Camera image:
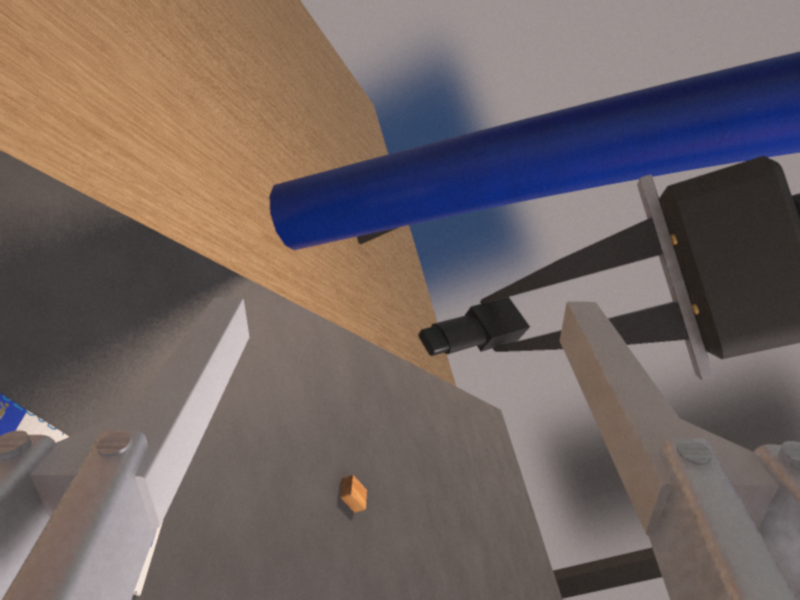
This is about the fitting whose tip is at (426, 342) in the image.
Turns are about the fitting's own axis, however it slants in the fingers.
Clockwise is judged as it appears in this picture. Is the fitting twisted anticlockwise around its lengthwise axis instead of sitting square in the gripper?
yes

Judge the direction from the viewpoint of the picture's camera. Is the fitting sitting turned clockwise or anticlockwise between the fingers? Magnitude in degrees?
anticlockwise, 26.6 deg

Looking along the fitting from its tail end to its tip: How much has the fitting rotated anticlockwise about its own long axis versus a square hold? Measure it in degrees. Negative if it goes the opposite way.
-26.6

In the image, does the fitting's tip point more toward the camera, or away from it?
toward
